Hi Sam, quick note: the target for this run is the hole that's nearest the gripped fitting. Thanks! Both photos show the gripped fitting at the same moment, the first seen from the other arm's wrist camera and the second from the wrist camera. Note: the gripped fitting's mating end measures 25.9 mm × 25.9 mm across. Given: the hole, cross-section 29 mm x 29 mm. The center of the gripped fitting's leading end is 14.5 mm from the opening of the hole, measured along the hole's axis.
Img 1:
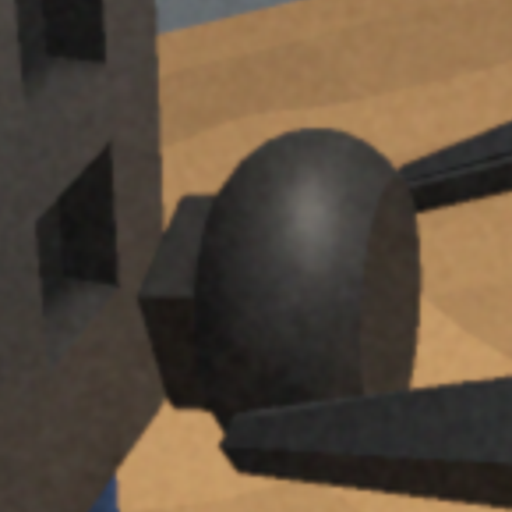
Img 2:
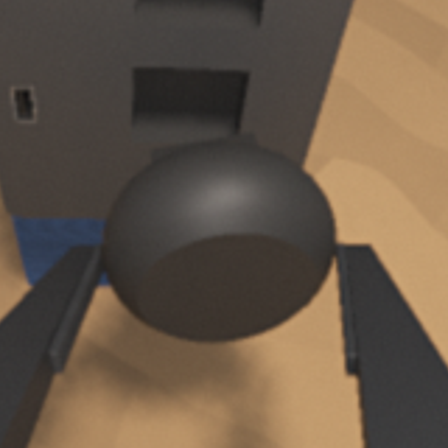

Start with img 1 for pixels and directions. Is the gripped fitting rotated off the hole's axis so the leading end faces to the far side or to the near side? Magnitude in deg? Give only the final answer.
1 degree to the far side
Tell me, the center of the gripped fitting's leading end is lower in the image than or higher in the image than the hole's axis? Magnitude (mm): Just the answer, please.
4.4 mm lower
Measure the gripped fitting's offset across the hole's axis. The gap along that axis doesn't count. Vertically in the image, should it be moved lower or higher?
Higher
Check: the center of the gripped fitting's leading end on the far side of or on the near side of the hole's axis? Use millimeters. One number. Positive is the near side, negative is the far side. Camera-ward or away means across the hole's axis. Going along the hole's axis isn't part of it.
-9.8
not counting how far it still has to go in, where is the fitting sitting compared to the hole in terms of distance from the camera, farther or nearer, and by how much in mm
farther, 9.8 mm
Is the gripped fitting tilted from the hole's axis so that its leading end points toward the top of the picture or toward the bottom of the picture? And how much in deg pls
8 degrees down
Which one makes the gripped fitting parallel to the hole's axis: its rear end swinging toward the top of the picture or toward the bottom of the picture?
down
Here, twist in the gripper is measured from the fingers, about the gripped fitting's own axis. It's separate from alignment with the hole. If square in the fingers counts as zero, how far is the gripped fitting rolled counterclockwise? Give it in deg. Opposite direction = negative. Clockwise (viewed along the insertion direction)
1
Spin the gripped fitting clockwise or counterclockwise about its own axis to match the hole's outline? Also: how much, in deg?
11 degrees clockwise
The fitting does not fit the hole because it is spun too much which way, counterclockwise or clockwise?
counterclockwise
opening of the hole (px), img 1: (79, 257)
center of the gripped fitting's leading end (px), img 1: (173, 301)
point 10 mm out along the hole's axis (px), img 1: (134, 267)
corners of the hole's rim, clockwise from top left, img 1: (111, 140), (119, 287), (48, 374), (34, 222)
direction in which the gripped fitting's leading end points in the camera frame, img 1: [-0.90, -0.08, 0.43]
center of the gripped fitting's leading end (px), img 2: (208, 174)
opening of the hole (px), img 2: (188, 108)
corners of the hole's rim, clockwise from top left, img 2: (133, 66), (250, 71), (236, 145), (131, 142)
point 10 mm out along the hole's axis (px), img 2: (188, 137)
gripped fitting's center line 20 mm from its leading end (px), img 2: (217, 234)
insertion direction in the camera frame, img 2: [-0.09, -0.83, 0.55]
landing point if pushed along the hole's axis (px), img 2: (206, 131)
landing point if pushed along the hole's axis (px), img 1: (96, 286)
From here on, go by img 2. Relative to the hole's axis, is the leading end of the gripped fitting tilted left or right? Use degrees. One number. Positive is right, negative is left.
-5
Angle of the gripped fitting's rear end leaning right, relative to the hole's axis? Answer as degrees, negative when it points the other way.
5
